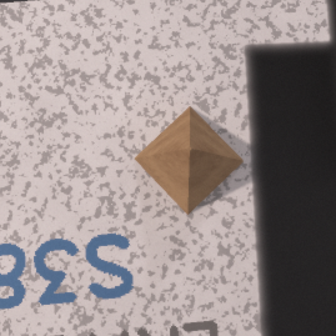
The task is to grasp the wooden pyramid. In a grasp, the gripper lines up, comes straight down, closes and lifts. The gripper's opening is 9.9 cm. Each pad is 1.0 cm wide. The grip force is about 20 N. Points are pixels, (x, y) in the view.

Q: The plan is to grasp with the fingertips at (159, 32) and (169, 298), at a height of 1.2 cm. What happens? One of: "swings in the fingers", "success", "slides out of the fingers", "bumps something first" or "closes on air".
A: slides out of the fingers
